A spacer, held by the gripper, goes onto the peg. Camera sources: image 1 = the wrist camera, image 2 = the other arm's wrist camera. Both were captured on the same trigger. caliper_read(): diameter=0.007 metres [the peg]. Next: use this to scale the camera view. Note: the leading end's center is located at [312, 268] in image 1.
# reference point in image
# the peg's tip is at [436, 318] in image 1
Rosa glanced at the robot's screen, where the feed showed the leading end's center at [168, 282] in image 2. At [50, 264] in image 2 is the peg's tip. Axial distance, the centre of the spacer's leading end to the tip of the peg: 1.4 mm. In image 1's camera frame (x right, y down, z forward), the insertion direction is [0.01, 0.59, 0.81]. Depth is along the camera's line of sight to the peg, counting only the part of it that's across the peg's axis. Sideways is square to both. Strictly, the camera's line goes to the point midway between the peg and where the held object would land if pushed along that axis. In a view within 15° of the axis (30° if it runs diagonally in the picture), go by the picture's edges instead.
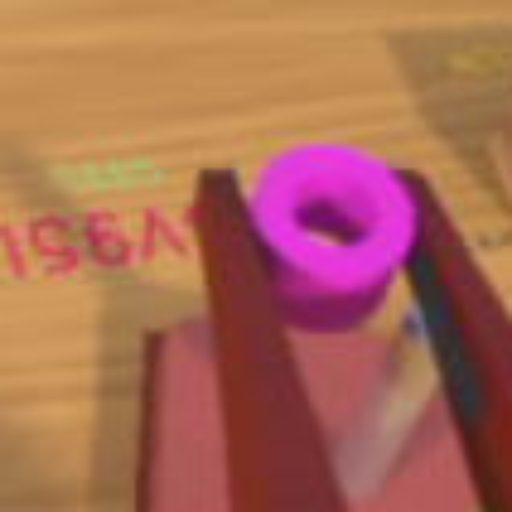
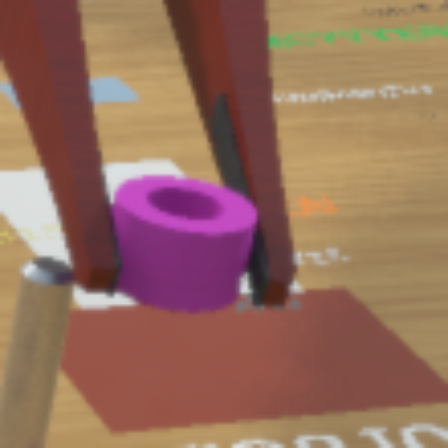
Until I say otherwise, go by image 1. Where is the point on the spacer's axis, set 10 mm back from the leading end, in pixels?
[332, 213]
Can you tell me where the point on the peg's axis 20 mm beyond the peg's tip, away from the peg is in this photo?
[491, 207]
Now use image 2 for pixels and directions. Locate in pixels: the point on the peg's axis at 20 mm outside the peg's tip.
[78, 115]
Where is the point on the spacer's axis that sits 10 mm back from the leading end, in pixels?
[184, 208]
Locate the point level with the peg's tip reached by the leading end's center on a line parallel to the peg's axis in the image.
[166, 292]
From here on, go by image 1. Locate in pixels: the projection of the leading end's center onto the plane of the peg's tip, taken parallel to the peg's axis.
[309, 275]
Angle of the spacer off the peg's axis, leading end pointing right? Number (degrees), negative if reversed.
0
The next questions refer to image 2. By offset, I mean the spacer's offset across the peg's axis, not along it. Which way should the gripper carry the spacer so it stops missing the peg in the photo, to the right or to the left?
It should carry it to the left.
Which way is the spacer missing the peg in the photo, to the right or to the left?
It's missing it to the right.
